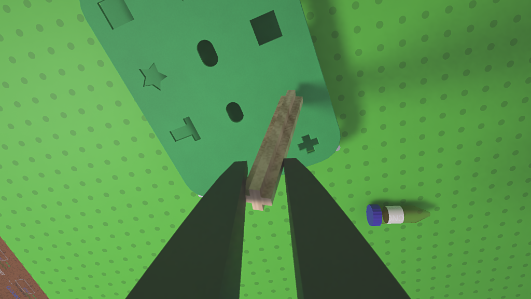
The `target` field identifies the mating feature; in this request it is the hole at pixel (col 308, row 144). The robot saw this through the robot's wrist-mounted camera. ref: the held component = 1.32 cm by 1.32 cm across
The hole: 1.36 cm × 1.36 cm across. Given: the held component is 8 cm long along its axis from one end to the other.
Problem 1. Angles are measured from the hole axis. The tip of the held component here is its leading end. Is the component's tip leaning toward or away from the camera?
It's leaning toward the camera.
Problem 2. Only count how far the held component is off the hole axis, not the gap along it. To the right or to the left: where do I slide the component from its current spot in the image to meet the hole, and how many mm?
To the right, 1.6 mm
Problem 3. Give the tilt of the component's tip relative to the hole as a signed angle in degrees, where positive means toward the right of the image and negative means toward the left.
+19°
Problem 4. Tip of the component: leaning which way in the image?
Right
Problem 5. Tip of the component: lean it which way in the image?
Left
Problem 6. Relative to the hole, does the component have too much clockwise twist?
Yes.
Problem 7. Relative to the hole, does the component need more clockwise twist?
No.
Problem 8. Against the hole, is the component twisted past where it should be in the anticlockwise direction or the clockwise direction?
clockwise
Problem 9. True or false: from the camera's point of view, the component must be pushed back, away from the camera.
True
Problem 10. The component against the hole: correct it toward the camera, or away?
away
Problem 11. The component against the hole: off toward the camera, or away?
toward the camera
